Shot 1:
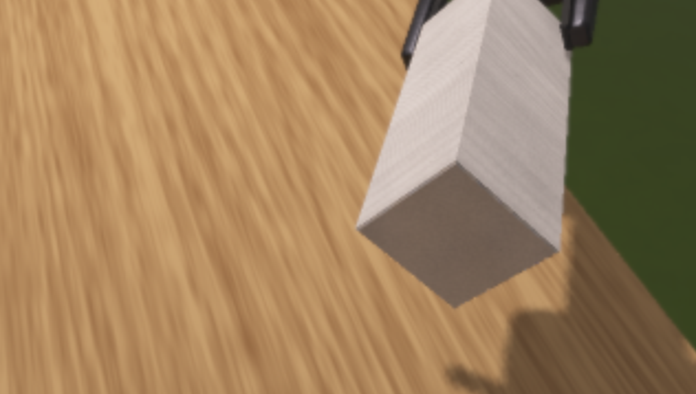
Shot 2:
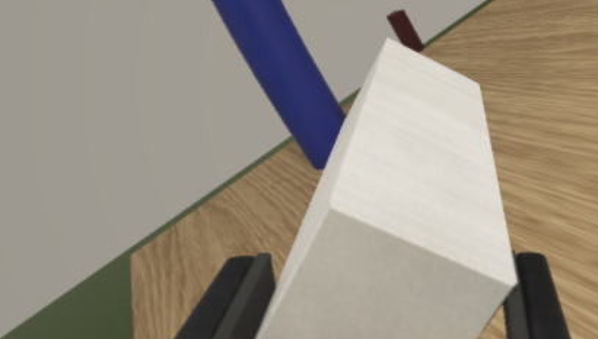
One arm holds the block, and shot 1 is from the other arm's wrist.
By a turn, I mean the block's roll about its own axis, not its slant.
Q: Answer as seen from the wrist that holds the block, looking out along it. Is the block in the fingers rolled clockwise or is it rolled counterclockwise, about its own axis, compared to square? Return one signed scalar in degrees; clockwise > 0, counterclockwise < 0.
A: 29
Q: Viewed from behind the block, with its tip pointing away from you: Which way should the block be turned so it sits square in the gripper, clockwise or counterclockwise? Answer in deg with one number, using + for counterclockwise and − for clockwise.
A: 29
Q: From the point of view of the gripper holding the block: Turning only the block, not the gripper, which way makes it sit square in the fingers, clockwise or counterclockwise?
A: Counterclockwise
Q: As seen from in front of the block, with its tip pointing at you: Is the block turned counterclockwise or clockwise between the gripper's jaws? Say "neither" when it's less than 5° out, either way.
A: Counterclockwise
